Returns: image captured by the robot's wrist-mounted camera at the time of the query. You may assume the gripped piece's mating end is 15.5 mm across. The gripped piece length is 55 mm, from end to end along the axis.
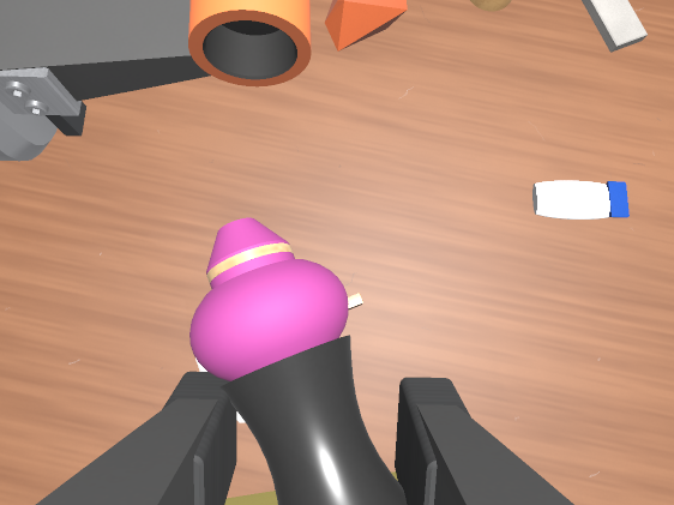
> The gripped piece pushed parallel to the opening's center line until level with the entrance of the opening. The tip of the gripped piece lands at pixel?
(240, 55)
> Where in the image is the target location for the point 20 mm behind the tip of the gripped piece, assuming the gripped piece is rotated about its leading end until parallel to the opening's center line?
(234, 338)
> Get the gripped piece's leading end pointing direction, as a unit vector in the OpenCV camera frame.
[-0.37, -0.90, 0.21]
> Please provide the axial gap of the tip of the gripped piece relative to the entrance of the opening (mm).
36
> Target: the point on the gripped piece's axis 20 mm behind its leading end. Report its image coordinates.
(274, 330)
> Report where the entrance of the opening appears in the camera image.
(250, 52)
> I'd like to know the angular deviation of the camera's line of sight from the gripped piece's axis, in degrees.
71.7
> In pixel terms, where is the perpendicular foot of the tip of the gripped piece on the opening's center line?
(248, 225)
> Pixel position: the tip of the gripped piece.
(236, 226)
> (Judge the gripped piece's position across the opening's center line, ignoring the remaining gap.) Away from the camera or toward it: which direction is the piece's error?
Away from the camera.
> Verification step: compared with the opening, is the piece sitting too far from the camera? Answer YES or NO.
YES
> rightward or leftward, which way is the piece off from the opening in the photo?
leftward
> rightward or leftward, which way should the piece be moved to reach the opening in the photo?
rightward
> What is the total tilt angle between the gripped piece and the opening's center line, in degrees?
20.2
